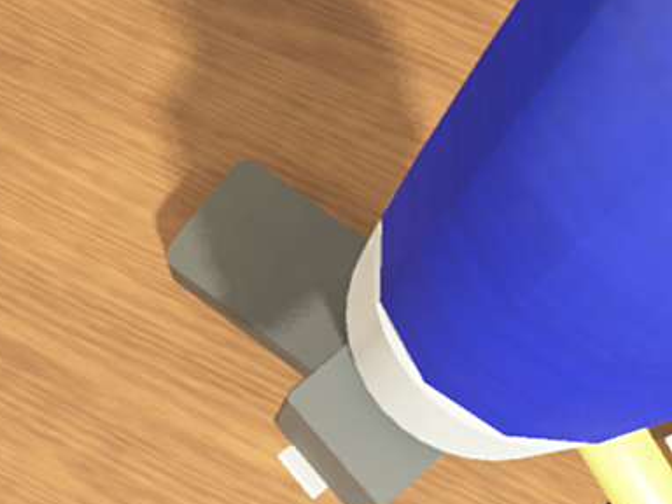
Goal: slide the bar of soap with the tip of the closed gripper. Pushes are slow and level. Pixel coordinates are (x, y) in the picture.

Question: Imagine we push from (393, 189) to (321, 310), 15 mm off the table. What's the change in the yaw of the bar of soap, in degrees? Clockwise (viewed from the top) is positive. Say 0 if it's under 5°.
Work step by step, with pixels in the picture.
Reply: In the picture, it goes mostly down.
The center of mass is at (285, 274).
The push's line passes right of the center of mass.
Pushing down, right of the center of mass, turns it clockwise.
Answer: 35
